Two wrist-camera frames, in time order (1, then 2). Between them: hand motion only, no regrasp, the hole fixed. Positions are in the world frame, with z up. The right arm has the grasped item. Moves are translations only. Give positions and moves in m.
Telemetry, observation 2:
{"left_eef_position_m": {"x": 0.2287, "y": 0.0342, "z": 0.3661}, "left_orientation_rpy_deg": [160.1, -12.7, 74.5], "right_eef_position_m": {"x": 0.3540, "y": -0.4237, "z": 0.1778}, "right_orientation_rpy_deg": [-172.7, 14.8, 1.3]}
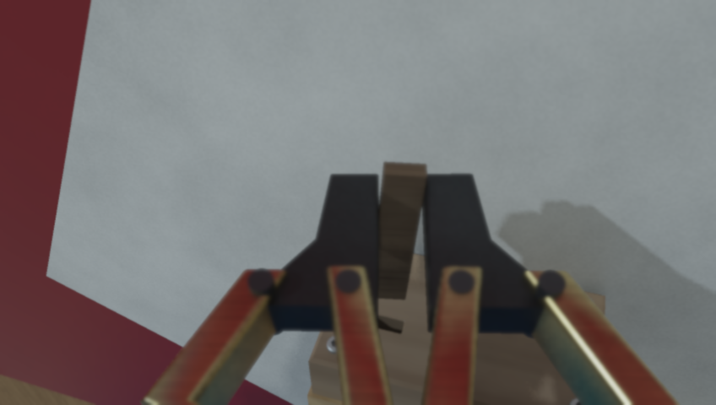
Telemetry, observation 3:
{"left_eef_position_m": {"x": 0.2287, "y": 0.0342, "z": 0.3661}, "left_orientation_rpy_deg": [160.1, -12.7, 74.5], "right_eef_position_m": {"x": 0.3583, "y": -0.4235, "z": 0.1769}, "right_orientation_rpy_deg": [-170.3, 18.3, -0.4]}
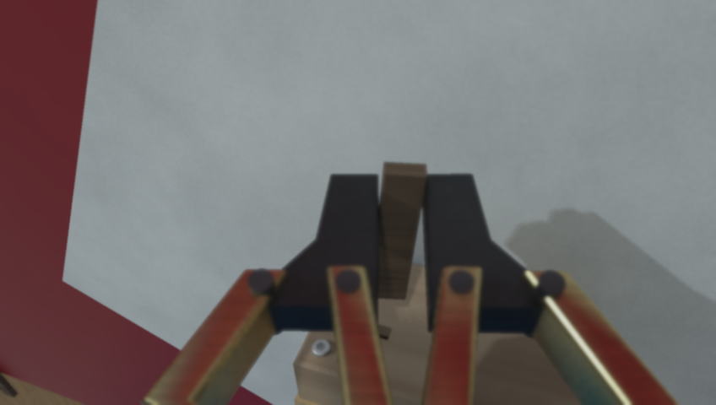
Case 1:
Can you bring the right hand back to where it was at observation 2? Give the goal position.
{"x": 0.3540, "y": -0.4237, "z": 0.1778}

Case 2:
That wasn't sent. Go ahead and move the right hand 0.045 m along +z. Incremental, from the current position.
{"x": 0.0000, "y": 0.0000, "z": 0.0450}
